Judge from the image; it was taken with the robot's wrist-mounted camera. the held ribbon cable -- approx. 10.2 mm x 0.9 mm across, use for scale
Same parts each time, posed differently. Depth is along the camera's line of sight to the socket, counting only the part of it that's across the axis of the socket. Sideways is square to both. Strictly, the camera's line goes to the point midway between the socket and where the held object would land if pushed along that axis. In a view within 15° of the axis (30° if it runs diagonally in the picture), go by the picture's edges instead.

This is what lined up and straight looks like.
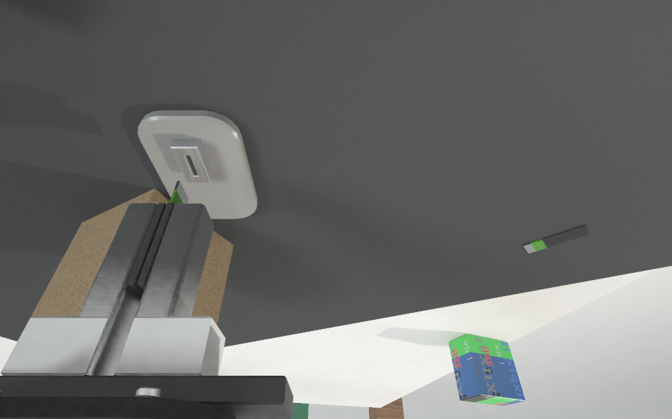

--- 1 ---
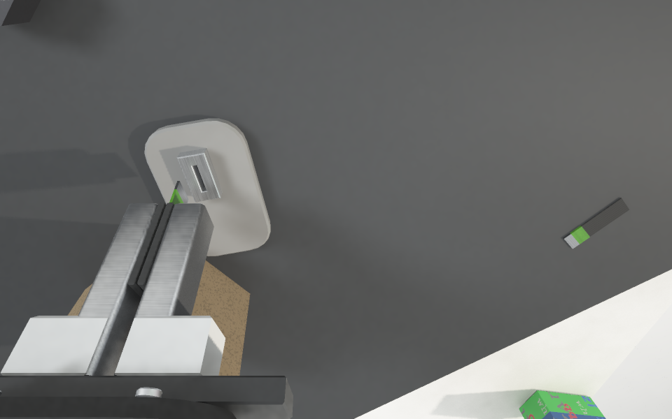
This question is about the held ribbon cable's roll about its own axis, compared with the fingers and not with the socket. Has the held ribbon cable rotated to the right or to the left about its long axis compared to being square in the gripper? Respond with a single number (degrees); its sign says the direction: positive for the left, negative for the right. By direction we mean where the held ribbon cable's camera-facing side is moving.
0
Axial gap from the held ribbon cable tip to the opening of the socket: 5 mm

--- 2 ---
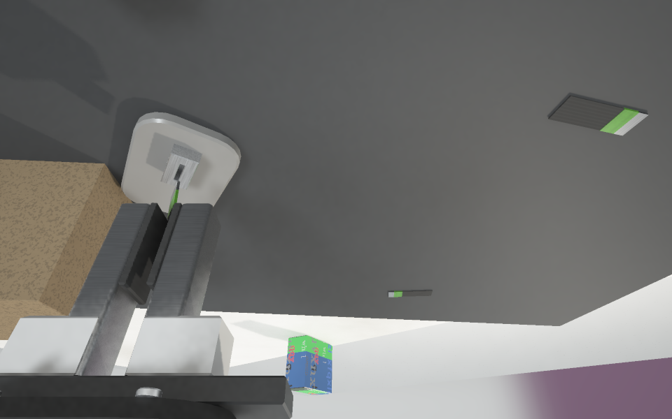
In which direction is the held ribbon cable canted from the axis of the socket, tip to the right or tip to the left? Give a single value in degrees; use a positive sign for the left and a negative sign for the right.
6
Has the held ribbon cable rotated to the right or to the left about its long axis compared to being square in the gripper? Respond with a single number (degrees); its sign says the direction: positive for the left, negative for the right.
-32
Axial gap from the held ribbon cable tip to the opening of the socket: 8 mm
